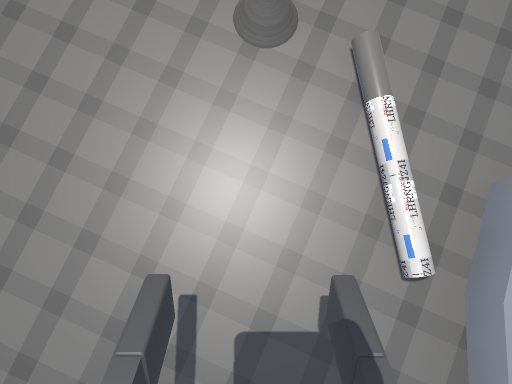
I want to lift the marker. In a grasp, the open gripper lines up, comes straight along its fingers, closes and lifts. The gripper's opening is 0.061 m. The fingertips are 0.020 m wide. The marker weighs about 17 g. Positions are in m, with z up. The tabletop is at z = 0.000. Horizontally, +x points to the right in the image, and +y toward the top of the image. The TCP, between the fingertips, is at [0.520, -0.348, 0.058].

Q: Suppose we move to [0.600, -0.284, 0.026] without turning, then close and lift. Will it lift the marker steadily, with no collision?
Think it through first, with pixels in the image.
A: Open fingertips: [345, 157] and [463, 158]
Their height above the table: 0.026 m
Way in: clear.
Between the pads: nothing. They close 0.005 m short of it.
Answer: No.
